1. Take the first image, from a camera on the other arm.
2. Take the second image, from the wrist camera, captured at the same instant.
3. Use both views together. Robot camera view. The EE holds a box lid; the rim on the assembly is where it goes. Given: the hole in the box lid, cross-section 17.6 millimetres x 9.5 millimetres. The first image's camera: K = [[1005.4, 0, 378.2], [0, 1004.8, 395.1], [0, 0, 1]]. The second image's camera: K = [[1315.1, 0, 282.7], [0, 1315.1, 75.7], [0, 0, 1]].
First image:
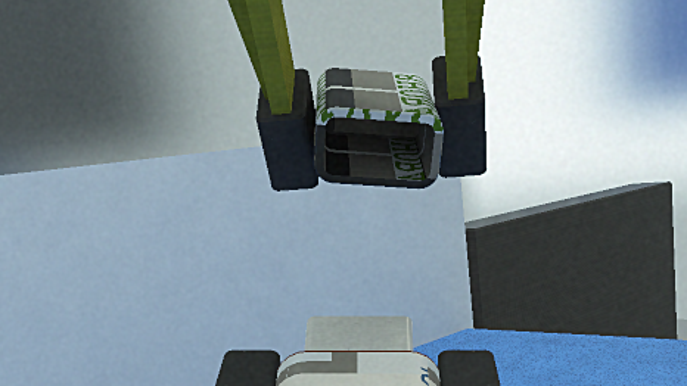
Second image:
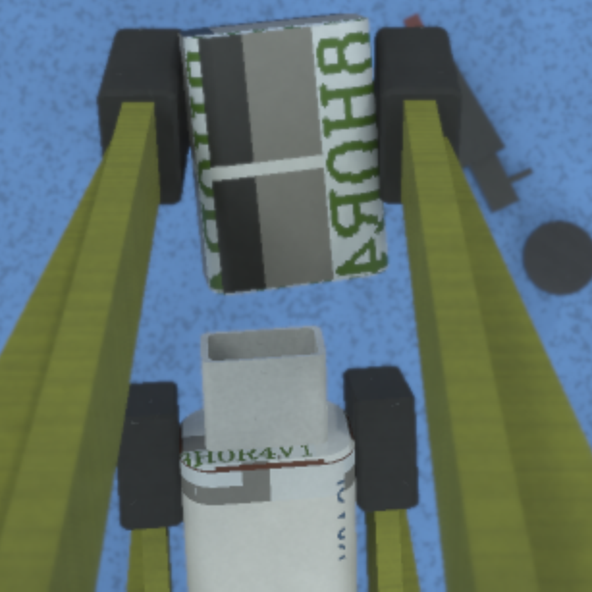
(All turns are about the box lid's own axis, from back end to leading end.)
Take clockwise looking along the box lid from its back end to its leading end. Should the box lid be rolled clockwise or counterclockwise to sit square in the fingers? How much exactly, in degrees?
10.2 degrees clockwise

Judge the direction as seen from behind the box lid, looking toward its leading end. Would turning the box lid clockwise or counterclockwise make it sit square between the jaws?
clockwise
